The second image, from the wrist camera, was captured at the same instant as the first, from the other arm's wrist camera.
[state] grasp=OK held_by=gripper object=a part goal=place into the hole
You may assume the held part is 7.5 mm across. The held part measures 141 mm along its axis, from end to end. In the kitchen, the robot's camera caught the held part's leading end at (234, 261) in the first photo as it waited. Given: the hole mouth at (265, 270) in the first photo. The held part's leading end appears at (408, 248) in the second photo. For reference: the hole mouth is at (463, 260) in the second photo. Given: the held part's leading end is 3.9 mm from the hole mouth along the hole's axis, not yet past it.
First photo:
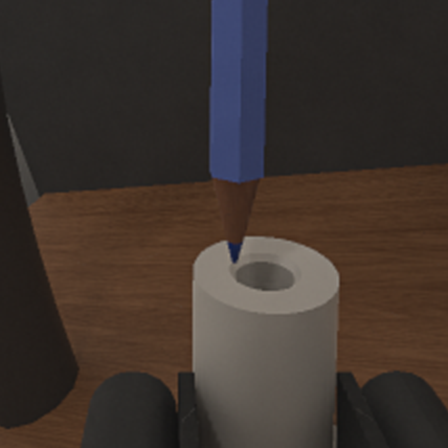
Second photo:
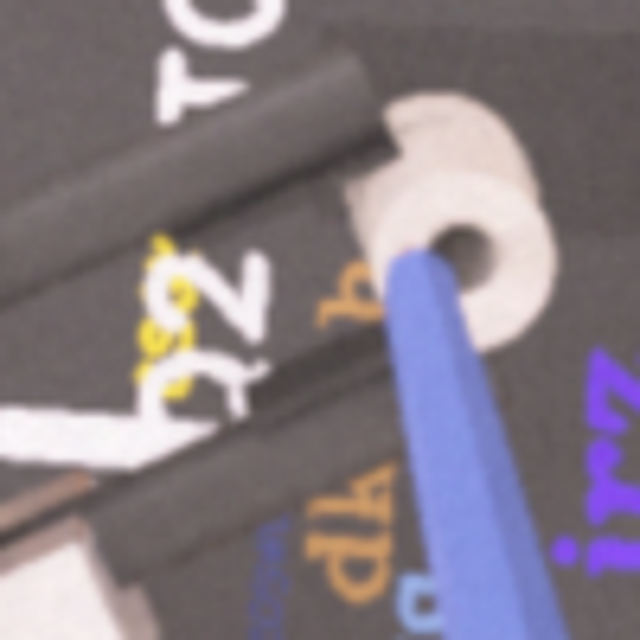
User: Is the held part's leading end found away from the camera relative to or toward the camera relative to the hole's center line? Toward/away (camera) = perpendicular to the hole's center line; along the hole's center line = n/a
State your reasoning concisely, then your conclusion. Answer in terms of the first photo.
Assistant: The first photo: leading end at (234, 261), hole at (265, 270)
The second photo: leading end at (408, 248), hole at (463, 260)
Let g be the gap along the axis, d the offset away from the first photo's camera, and s the offset to the right in the first photo
s ≈ -4.1 mm
In the first photo it looks 0.8 mm out along the axis: 0.87 g + 0.48 d + 0.01 s = 0.8
In the second photo it looks -5.1 mm across the axis (right is positive): 1.0 d - 0.06 s = -5.1
Solving: g = 3.9 mm, d = -5.3 mm
Final answer: Toward

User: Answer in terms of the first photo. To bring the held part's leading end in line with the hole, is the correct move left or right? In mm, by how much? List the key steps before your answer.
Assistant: Leading end at (234, 261), hole at (265, 270)
Gap along the axis ≈ 3.9 mm
Pushed straight in, it lands at (234, 290)
Its miss has a component of 30.7 px left
Scale that way ≈ 7.5 px/mm
Offset = 30.7 / 7.5 = 4.1 mm
Final answer: Right, 4.1 mm

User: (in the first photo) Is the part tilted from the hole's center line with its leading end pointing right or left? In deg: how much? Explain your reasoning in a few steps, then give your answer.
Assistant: Leading end at (234, 261)
20 mm back along its center line: (237, 111)
If it were straight, that would be at (237, 111)
The difference has a component of 0.0 px right
At about 7.96 px/mm, that's 0.0 / 7.96 = 0.0 mm
Its back end leans asin(0.0 / 20) = 0° that way
Final answer: 0 degrees
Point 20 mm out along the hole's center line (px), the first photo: (268, 130)
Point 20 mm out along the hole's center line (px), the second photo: (482, 317)
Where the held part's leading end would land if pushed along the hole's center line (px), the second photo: (406, 238)

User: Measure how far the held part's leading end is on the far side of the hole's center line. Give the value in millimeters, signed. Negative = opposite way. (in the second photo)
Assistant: -4.2

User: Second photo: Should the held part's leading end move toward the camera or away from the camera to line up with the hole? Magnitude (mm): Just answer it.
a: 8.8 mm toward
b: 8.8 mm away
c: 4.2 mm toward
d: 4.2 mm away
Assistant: d

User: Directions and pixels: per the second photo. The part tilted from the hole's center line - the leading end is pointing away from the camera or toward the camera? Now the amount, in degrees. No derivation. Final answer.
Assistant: 0 degrees
